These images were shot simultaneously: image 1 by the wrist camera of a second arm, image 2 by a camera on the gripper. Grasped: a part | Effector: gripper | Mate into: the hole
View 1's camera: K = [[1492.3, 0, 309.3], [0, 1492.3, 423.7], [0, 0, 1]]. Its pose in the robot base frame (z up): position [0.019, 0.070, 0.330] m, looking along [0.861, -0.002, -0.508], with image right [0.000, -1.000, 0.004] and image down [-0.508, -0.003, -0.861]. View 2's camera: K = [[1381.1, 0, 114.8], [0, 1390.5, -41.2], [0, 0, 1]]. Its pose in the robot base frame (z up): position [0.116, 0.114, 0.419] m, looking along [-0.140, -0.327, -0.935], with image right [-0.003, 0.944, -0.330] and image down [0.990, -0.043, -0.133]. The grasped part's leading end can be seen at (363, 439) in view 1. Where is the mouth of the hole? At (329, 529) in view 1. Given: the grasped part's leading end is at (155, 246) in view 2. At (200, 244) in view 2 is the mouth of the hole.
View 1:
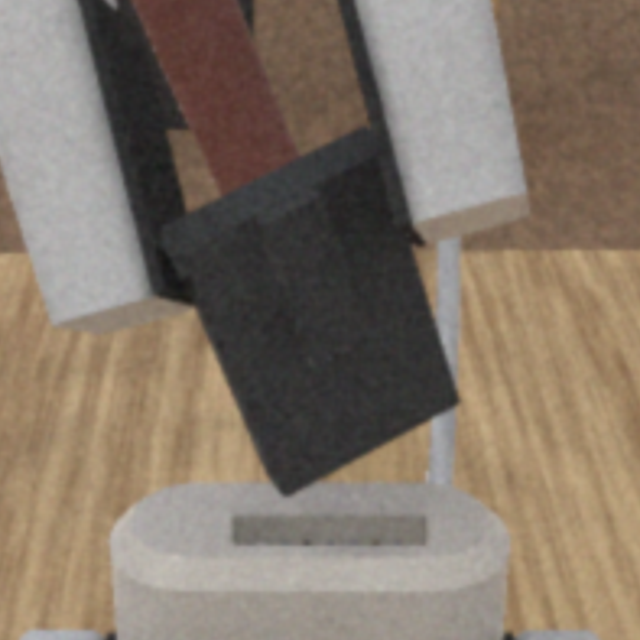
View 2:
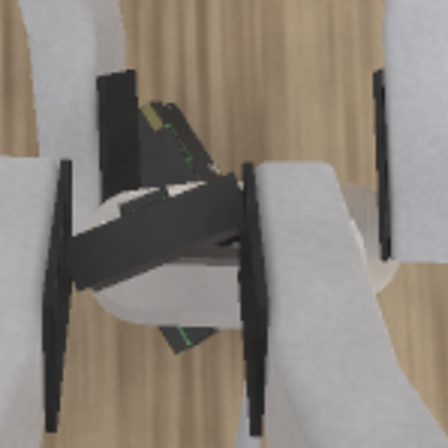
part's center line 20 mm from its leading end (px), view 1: (291, 243)
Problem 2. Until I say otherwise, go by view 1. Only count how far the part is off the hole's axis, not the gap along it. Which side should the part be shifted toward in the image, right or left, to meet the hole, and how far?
Left, 2.8 mm
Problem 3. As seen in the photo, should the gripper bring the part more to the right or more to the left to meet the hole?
It should bring it more to the left.
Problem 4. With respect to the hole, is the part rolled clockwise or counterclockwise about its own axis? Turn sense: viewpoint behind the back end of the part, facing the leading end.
counterclockwise
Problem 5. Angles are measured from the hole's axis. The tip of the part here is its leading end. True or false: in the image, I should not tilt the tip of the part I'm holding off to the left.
False
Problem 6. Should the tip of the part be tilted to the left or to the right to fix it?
The tip should be tilted to the left.
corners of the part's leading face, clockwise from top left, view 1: (265, 474), (438, 381), (463, 405), (285, 501)
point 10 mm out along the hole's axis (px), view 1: (330, 429)
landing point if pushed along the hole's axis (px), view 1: (361, 532)
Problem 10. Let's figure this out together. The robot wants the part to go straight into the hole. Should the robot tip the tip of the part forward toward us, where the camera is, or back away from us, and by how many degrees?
Forward toward us, 9 degrees.
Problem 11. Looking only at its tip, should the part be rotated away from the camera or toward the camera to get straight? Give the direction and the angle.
Toward the camera, 9°
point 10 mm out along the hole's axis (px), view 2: (177, 251)
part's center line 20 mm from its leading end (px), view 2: (155, 234)
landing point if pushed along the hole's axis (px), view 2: (178, 240)
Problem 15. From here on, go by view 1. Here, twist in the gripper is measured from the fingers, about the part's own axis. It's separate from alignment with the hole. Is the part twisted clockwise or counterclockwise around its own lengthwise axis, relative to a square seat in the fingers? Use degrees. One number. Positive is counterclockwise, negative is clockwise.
23
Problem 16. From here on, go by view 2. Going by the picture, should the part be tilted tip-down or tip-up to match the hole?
tip-up
